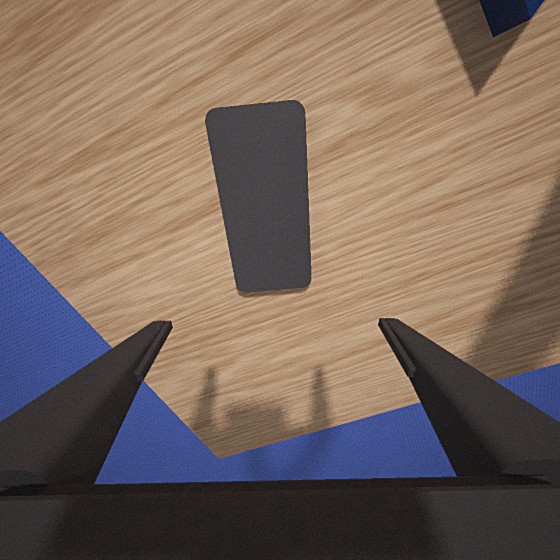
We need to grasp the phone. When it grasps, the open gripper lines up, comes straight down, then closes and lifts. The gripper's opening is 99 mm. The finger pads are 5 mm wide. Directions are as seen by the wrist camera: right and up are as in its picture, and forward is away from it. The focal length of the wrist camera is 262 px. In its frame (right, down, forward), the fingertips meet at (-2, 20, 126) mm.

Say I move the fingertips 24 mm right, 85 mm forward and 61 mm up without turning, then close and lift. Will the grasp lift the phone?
No.

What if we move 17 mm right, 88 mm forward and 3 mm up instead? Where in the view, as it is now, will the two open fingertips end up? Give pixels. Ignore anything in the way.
(237, 302) and (359, 301)

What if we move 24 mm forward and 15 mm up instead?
(189, 290) and (362, 288)
